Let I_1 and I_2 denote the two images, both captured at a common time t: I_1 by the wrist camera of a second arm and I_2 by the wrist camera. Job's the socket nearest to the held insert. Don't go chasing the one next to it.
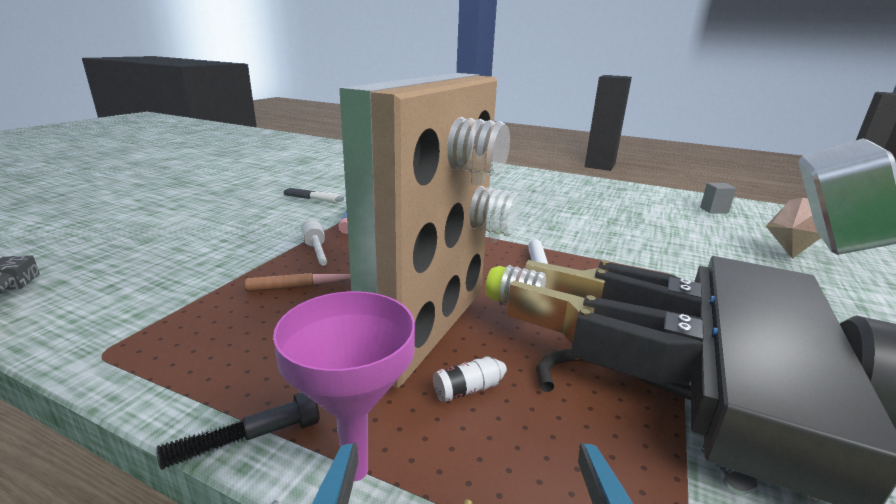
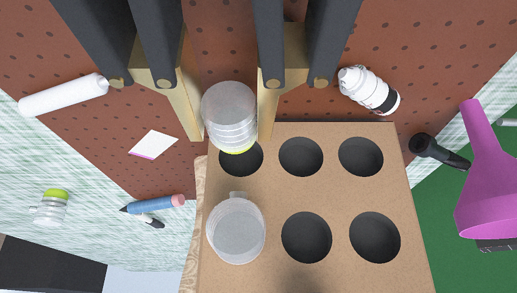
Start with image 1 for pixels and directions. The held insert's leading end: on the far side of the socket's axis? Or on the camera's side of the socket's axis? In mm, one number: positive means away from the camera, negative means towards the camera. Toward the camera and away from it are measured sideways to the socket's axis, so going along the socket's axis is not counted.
4.1
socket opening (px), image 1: [473, 272]
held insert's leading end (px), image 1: [489, 281]
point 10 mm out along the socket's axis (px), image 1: [488, 276]
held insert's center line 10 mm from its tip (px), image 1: [505, 285]
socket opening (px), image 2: [241, 156]
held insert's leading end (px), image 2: [236, 139]
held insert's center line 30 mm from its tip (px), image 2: [228, 104]
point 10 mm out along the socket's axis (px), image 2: [240, 147]
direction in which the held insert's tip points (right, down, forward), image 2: [0.04, 0.47, 0.88]
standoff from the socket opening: 10.2 mm
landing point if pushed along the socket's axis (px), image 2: [237, 148]
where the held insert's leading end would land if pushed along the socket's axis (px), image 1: [474, 277]

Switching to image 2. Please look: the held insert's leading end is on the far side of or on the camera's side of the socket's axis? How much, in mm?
far side, 4.8 mm

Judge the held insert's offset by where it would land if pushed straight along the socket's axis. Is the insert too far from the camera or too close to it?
Too far from the camera, by 4.8 mm.
